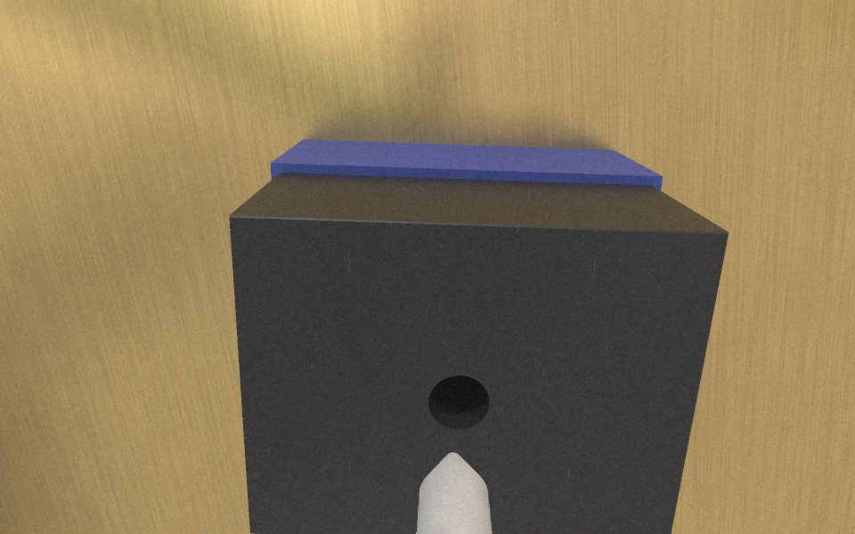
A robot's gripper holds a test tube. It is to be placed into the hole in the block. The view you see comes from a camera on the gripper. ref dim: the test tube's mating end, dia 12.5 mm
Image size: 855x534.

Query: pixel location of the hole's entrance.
[459, 402]
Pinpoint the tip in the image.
[453, 459]
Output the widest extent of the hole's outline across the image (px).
61
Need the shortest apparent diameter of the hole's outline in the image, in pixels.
53
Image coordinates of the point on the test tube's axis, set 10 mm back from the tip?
[453, 490]
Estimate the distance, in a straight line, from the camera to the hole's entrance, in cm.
15.5 cm
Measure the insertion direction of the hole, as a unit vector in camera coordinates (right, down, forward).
[0.00, -0.32, 0.95]
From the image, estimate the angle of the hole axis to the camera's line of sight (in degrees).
30.8
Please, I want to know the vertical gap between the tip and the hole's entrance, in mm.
24.8
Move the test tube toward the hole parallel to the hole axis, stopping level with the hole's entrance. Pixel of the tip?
[449, 395]
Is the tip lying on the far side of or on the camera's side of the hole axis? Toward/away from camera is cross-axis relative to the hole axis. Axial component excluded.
camera's side
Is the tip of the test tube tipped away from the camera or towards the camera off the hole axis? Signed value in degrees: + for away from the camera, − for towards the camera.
1.8
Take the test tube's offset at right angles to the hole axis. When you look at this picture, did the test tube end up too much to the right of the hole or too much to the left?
left
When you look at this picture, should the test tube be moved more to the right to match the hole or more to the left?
right
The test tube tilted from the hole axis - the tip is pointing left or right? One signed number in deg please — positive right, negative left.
1.5
